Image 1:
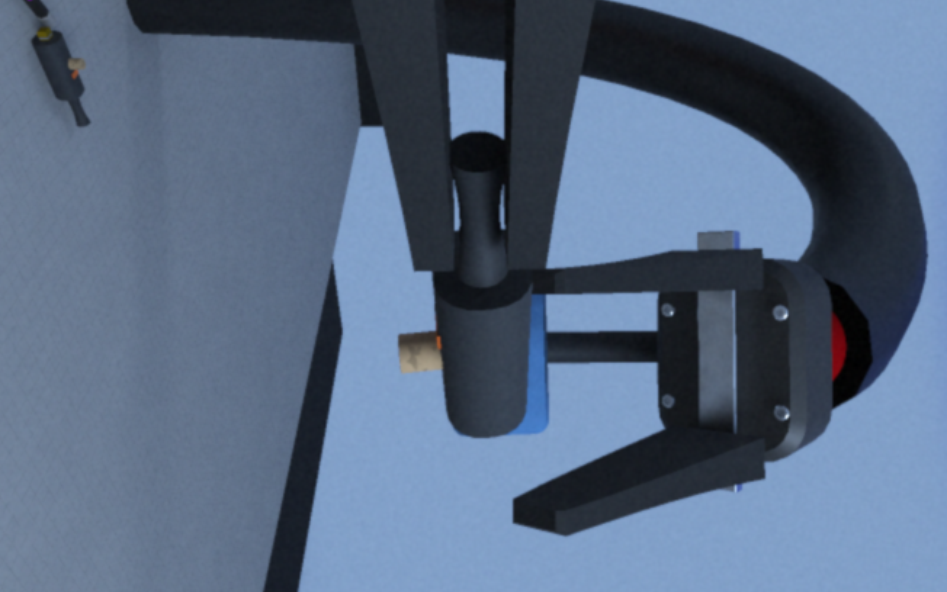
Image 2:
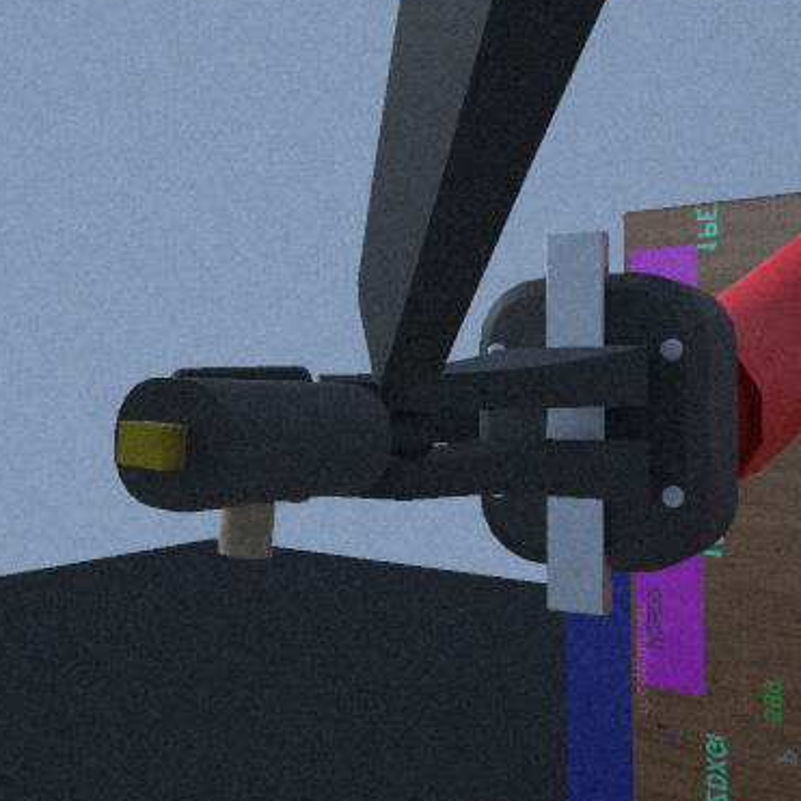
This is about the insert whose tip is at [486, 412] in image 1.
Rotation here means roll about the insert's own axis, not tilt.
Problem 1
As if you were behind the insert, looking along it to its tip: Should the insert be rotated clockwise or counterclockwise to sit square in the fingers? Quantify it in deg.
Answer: Clockwise, 4.9°
